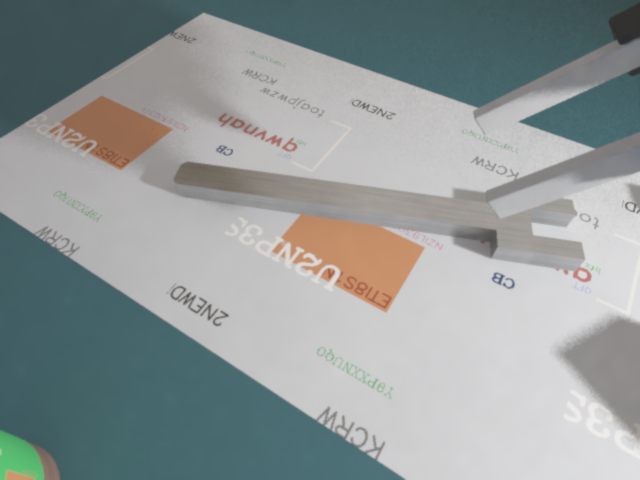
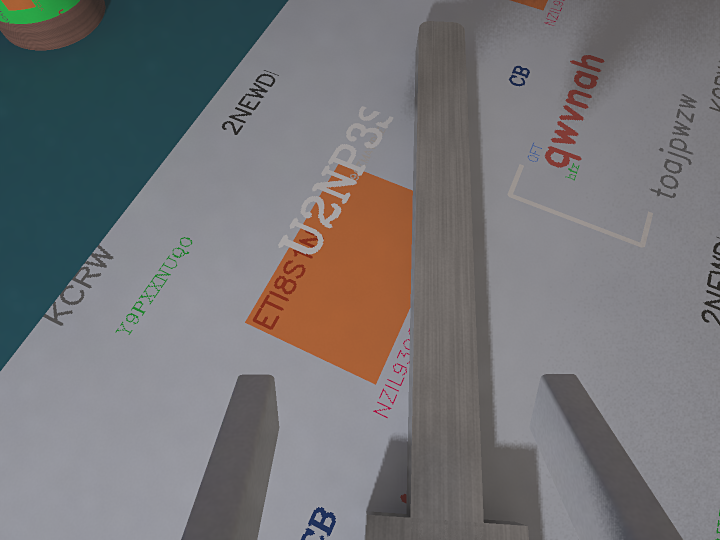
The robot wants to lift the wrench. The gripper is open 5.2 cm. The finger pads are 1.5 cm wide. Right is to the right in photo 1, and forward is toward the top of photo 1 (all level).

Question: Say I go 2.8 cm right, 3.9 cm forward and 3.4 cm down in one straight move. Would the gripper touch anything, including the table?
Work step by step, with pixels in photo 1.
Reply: Path of the gripper's tip: [485, 161] to [498, 158]
Height above the table: 7.3 cm to 3.9 cm
Nothing is in the way.
Answer: No.
